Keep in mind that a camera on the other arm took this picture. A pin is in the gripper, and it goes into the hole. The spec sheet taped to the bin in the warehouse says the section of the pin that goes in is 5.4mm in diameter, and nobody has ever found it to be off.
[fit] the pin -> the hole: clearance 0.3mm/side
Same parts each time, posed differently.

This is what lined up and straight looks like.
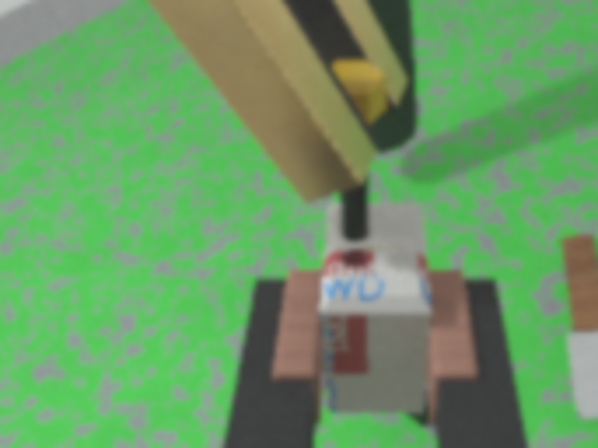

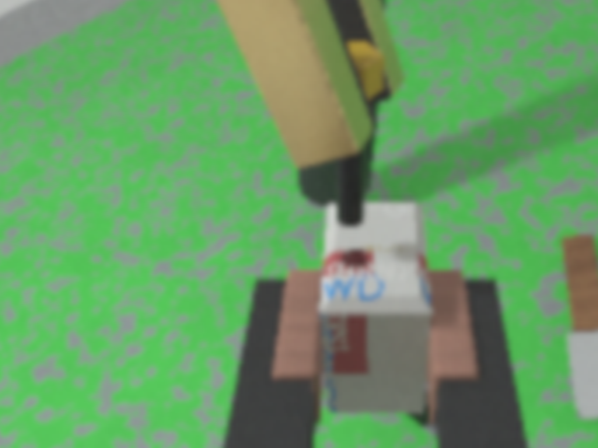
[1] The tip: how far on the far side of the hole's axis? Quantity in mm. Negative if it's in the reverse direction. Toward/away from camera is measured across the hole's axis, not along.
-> 2.4

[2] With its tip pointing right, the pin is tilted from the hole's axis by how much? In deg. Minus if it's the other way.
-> -1

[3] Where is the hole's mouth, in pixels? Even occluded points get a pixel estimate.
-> (356, 258)

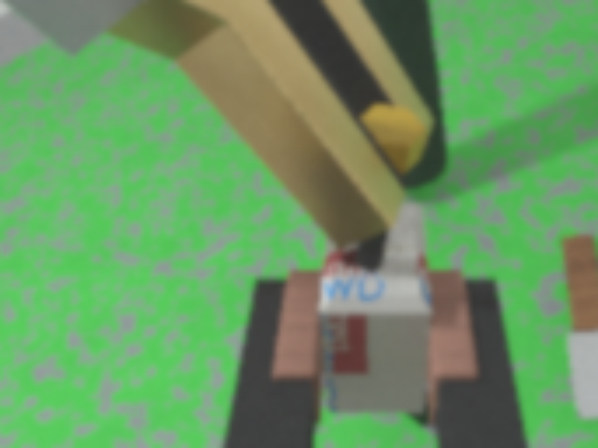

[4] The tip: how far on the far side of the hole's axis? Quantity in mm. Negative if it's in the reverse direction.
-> -2.1

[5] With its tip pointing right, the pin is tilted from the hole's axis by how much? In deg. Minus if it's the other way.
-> -7

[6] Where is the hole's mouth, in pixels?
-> (356, 258)

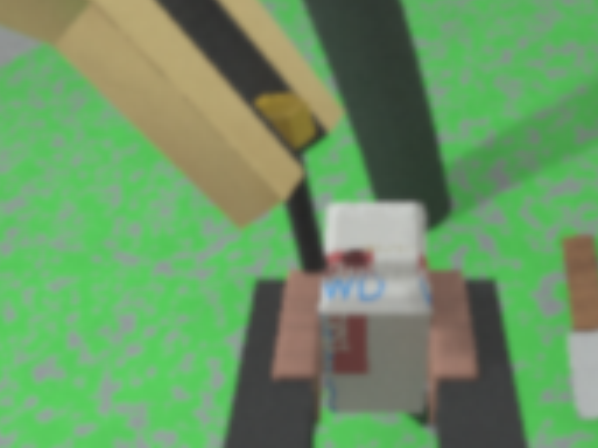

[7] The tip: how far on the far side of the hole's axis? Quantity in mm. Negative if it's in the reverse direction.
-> -3.5

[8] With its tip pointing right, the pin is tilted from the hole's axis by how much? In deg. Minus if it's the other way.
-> 8

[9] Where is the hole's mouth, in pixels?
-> (356, 258)

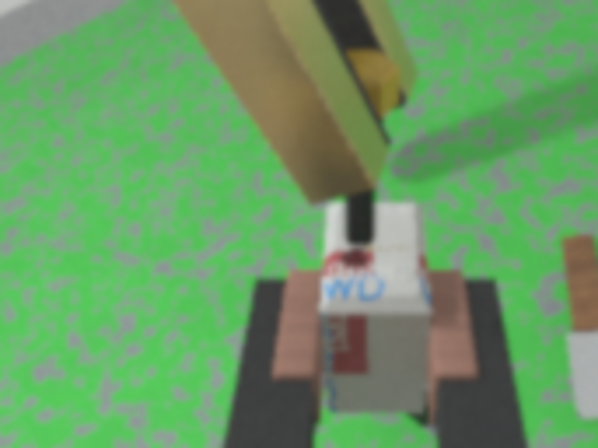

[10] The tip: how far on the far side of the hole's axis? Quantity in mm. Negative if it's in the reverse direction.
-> -8.6

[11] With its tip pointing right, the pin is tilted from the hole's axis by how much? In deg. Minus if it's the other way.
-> -1

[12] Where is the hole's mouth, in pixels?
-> (356, 258)
